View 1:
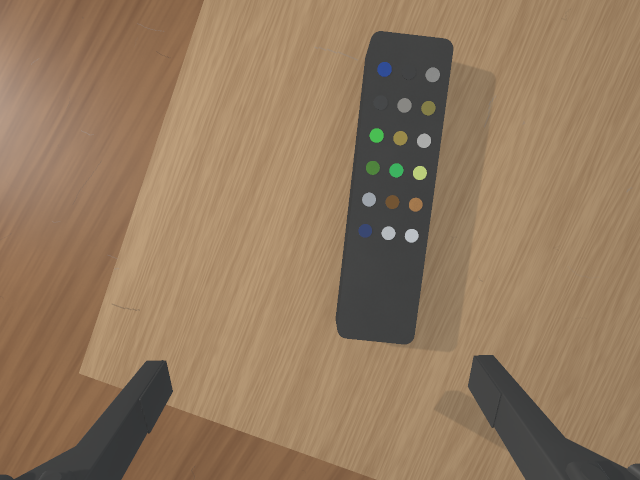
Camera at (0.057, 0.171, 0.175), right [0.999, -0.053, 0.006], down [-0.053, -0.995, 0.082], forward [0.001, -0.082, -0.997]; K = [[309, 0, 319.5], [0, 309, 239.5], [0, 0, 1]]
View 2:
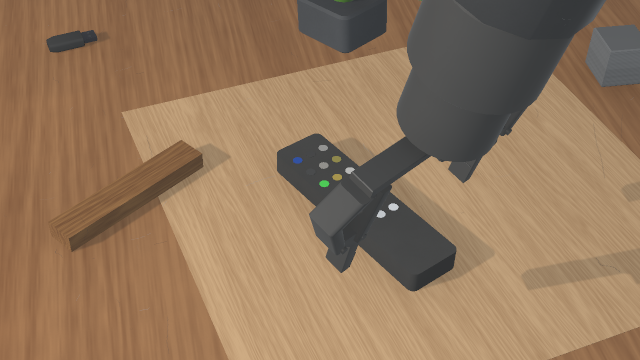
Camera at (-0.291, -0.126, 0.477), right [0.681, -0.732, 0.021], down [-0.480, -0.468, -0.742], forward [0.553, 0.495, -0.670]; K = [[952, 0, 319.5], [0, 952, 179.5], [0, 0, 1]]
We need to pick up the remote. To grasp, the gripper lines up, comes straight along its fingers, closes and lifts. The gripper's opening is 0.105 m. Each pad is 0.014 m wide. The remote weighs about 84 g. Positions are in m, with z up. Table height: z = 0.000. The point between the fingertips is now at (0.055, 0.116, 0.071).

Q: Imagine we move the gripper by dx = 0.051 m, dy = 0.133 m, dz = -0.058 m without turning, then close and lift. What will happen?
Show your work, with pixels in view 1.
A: Open fingertips: (302, 56) and (511, 54)
Their height above the table: 0.013 m
Way in: clear.
The fingers overlap it by 0.006 m from their tips.
Width at the pads: 0.041 m
Once gripped, the pads press on it head-on.
Weight: about 84 g
Center of mass: (389, 195)
The pads can hold that.
Answer: It's held firmly, and lifts cleanly.

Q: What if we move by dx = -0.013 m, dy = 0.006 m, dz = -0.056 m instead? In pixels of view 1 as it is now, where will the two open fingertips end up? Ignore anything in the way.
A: (195, 310) and (393, 307)

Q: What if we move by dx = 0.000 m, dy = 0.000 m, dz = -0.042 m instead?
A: (211, 330) and (427, 327)
